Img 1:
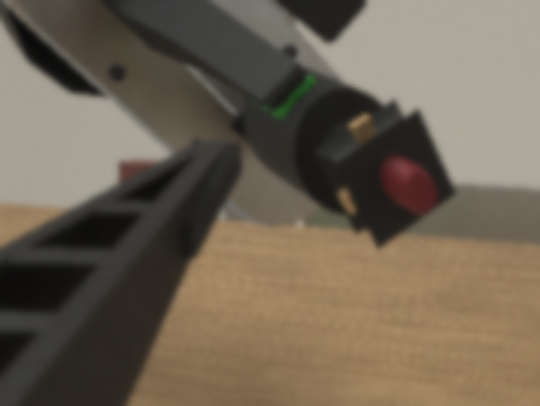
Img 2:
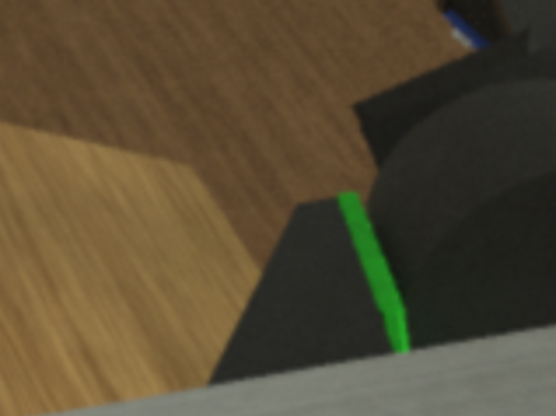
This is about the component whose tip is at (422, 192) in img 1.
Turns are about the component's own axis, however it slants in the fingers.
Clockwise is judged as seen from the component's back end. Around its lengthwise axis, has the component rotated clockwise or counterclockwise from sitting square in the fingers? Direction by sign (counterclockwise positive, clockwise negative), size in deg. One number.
16
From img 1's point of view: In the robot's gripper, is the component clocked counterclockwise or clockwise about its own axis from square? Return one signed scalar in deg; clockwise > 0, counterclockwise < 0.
16
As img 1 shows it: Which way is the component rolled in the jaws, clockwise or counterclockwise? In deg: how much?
16° clockwise
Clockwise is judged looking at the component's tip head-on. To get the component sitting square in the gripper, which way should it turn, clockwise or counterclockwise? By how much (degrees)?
16° counterclockwise
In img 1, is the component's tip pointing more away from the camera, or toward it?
toward
